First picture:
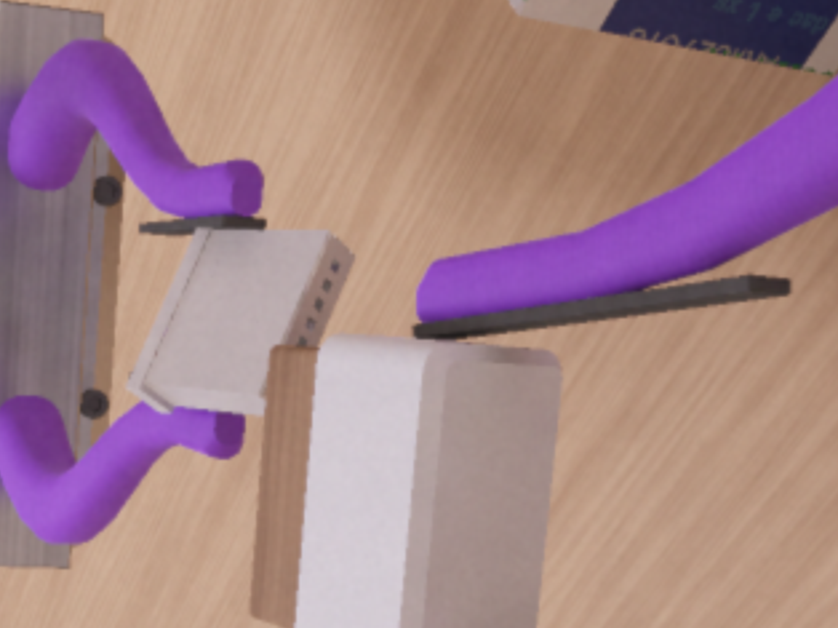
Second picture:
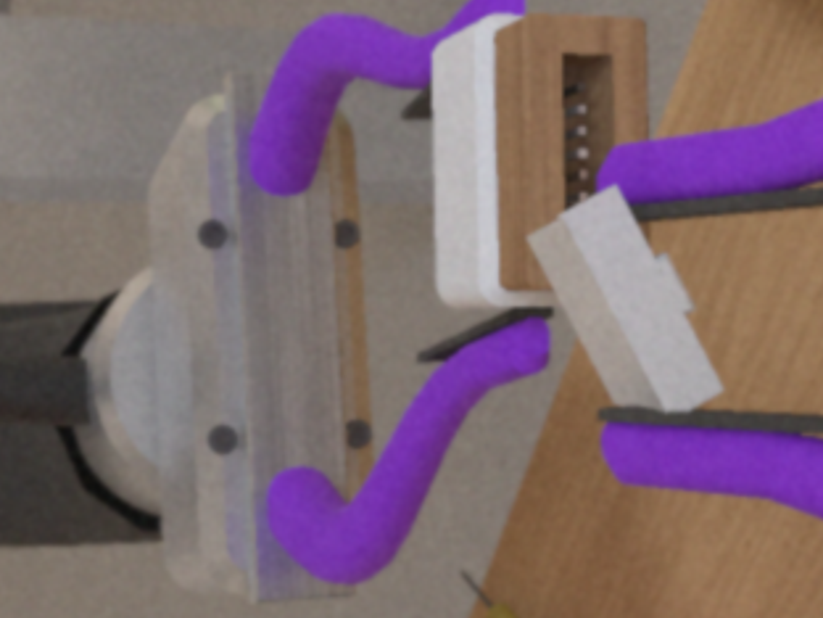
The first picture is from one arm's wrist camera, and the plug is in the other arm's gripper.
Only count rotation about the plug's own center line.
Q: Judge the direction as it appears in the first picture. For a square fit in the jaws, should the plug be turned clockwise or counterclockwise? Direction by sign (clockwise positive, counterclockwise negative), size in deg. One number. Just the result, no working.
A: -27
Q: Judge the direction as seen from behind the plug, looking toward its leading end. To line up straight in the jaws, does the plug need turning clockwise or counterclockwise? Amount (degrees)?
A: Clockwise, 27°
